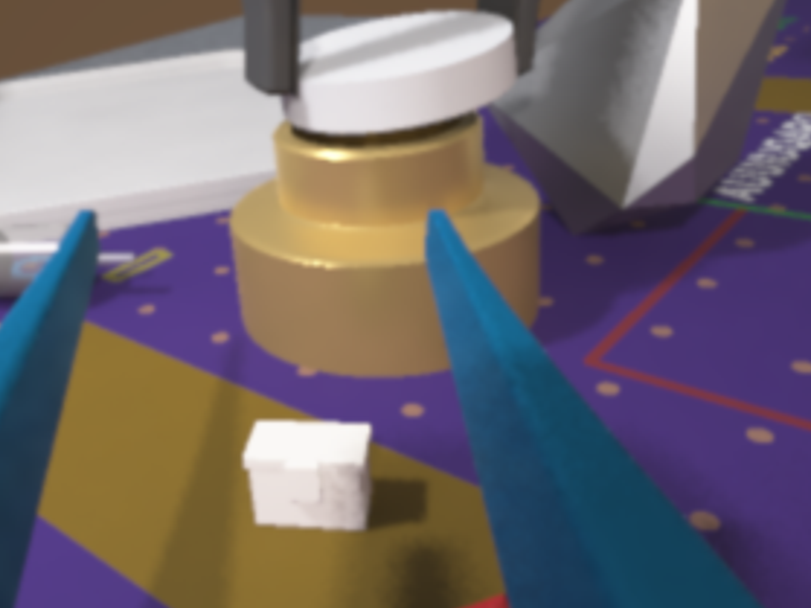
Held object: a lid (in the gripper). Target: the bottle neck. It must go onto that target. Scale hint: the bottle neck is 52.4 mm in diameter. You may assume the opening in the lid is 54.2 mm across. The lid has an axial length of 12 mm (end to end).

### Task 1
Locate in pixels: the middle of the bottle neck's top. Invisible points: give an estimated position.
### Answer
[375, 121]
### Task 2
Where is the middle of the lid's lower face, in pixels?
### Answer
[396, 91]
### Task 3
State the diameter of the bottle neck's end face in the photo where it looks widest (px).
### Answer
202
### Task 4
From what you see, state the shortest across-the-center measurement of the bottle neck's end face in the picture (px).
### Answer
54
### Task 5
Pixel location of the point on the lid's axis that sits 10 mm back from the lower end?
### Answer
[391, 53]
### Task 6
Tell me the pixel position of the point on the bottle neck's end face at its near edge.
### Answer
[375, 151]
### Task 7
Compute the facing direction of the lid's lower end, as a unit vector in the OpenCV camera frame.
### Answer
[0.20, 0.90, 0.38]
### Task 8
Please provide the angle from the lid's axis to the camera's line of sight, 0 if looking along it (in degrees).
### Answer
73.3
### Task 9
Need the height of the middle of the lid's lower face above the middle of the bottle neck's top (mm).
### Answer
6
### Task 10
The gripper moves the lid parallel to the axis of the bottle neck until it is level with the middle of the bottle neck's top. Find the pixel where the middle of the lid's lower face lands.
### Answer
[398, 113]
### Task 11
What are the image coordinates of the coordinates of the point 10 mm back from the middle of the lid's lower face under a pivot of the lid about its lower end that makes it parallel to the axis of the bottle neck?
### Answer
[394, 52]
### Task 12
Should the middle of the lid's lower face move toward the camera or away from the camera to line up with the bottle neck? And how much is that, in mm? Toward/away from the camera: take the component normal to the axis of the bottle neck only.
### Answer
Hard to tell from this view: probably between 15 mm toward and 3 mm toward. I'd look again from closer, or from another side.
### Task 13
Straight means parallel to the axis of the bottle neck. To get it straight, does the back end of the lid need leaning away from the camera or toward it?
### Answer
Away from the camera
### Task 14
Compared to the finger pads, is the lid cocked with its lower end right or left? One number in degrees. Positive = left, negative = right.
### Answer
-12.1
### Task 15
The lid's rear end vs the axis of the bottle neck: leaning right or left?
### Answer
Left
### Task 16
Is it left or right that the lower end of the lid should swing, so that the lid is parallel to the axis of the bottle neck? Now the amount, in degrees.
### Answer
4.9° left
